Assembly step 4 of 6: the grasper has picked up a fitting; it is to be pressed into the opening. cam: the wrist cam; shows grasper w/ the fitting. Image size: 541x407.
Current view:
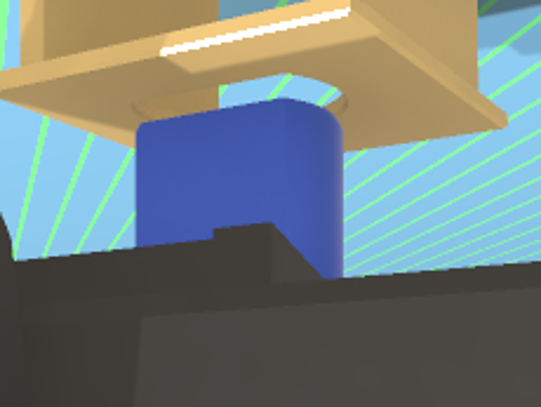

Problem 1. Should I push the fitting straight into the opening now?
Yes. It's lined up and straight, so guide it straight in.
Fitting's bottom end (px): [239, 124]
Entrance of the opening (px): [239, 106]
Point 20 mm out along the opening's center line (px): [239, 306]
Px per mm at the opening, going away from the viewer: 3.0
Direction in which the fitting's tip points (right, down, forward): [0.00, -1.00, 0.02]
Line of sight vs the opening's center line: 73°
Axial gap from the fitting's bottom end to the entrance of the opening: 2 mm
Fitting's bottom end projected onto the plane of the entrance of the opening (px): [239, 106]
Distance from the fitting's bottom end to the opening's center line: 0 mm
